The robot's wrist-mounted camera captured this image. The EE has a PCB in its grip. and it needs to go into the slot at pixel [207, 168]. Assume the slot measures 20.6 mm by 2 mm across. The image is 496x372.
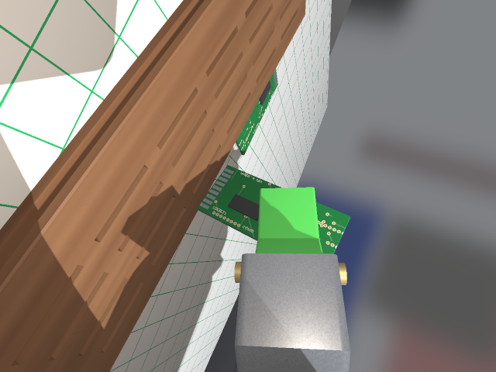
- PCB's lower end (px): (213, 186)
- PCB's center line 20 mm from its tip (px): (260, 208)
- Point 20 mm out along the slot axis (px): (258, 186)
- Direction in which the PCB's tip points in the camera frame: [-0.84, -0.37, 0.39]
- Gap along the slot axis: 2.9 mm
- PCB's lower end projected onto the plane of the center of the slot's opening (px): (206, 184)
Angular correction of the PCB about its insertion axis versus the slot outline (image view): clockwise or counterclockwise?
counterclockwise
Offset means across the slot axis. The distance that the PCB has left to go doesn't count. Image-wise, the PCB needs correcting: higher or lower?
Higher
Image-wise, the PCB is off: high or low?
Low
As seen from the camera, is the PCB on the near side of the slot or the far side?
far
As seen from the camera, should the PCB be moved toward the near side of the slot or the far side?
near
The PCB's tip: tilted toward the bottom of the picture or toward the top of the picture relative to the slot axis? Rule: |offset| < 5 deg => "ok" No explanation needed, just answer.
ok
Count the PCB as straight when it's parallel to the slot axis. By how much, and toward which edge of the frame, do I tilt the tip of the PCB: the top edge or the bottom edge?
4° toward the bottom edge
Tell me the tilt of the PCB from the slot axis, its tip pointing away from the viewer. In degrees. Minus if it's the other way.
5
